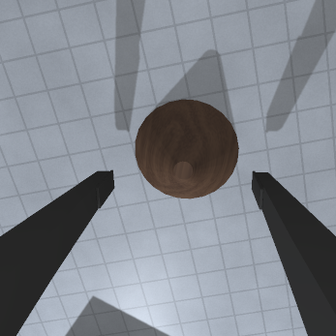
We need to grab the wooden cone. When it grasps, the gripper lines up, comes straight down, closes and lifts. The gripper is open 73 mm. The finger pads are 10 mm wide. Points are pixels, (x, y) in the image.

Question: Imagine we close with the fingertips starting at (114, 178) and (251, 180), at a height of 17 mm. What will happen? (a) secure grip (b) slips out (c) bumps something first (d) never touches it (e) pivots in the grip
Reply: b
